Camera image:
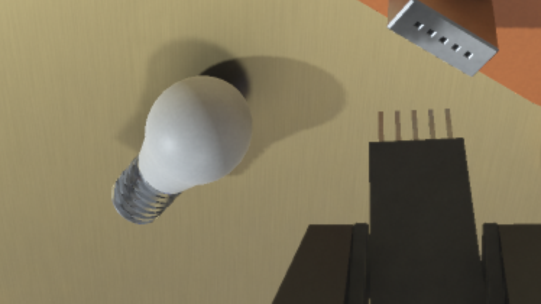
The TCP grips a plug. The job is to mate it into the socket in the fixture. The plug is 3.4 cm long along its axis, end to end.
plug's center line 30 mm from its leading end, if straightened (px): (413, 289)
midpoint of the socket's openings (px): (443, 40)
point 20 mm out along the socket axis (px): (447, 131)
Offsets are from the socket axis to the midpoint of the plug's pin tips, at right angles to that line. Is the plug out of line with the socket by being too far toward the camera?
No
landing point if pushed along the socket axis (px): (414, 61)
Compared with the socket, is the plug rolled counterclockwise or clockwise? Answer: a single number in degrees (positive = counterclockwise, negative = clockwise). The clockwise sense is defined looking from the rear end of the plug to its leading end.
37
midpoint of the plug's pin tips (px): (413, 111)
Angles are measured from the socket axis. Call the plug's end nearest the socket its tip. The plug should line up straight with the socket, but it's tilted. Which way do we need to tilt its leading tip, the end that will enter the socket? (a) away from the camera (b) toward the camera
a
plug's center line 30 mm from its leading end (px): (427, 293)
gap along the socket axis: 12 mm
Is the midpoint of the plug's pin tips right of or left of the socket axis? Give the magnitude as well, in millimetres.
left, 5 mm
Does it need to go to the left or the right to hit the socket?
right
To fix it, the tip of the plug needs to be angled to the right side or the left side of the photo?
It needs to be angled to the right side.
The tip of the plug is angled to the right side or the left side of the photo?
It is angled to the left side.
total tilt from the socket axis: 4°
